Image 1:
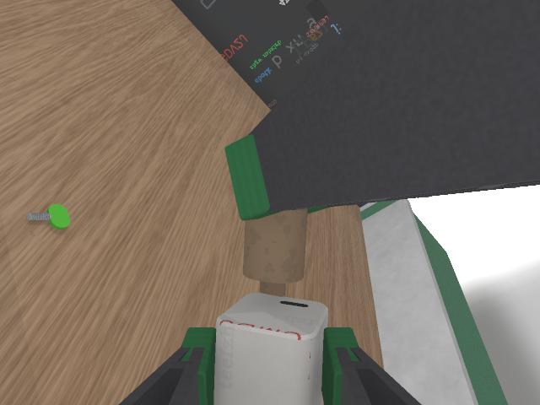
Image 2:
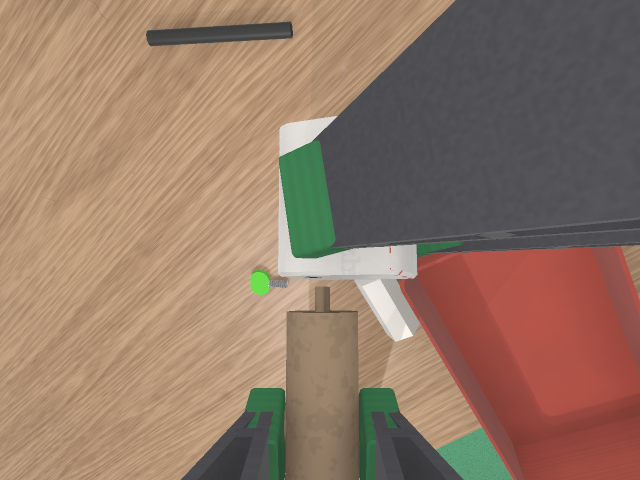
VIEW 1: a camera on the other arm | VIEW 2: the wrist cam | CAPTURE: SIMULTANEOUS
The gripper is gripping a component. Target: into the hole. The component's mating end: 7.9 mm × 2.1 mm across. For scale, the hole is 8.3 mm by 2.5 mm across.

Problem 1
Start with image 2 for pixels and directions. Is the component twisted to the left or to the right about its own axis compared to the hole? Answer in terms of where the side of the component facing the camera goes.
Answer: Right
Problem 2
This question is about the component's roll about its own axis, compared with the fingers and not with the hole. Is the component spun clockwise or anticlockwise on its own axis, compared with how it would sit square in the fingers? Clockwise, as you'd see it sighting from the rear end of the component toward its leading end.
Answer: Anticlockwise
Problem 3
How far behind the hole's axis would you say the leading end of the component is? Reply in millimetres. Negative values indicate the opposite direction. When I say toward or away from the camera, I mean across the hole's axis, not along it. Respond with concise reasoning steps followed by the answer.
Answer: Image 2: leading end at (322, 286), hole at (313, 277)
Image 1: leading end at (272, 293), hole at (294, 304)
Let g be the gap along the axis, d the offset away from image 2's camera, and s the offset to the right in image 2
s ≈ 2.1 mm
In image 2 it looks 2.1 mm out along the axis: 1.0 g + 0.04 d = 2.1
In image 1 it looks -6.4 mm across the axis (right is positive): -0.83 d - 0.55 s = -6.4
Solving: g = 1.8 mm, d = 6.3 mm
=> 6.3
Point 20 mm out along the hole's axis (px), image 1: (297, 233)
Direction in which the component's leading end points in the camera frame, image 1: [-0.05, 1.00, 0.08]
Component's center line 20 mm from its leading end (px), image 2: (322, 376)
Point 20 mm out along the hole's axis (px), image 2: (313, 372)
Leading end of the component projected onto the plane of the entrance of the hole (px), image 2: (322, 278)
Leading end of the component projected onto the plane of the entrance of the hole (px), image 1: (271, 300)
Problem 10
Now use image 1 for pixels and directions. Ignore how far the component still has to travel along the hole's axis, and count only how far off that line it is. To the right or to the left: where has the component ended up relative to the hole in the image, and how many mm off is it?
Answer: To the left, 6.4 mm
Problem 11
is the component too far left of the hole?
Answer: yes
